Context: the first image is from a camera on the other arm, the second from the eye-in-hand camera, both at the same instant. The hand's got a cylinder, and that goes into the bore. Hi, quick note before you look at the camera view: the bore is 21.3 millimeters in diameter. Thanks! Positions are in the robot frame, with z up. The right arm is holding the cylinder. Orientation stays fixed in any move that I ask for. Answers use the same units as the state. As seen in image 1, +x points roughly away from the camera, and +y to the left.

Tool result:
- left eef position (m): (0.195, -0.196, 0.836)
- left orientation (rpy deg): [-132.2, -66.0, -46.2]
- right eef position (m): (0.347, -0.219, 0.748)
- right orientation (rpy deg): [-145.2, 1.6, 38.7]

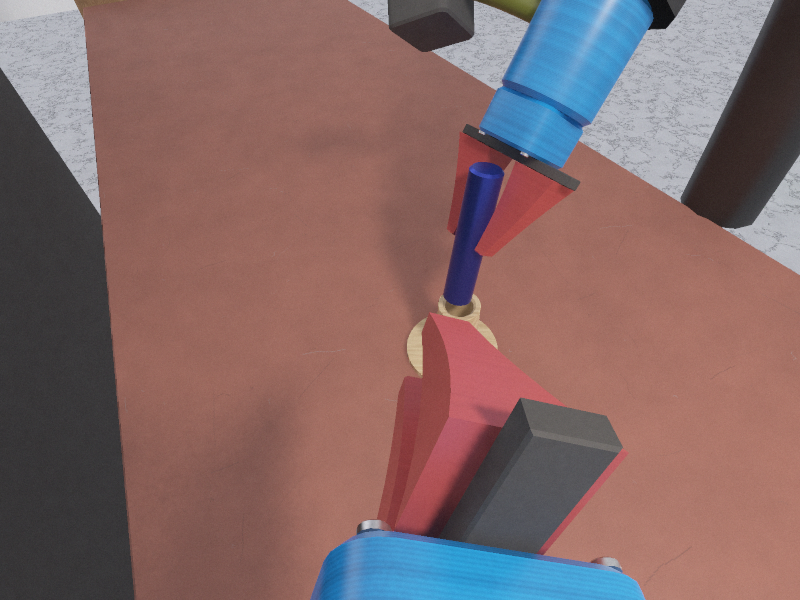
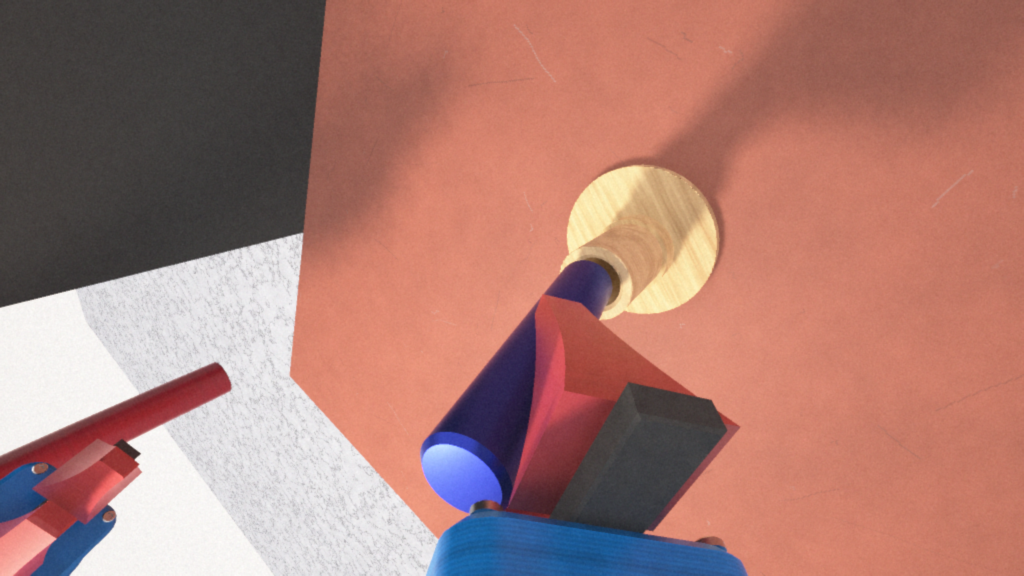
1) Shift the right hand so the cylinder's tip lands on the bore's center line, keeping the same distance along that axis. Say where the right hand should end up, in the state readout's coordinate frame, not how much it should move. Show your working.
Now at (0.347, -0.219, 0.748)
Move by (-0.001, -0.002, 0.000)
x: 0.347 - 0.001 = 0.346
y: -0.219 - 0.002 = -0.221
z: 0.748 + 0.000 = 0.748
Answer: (0.346, -0.221, 0.748)
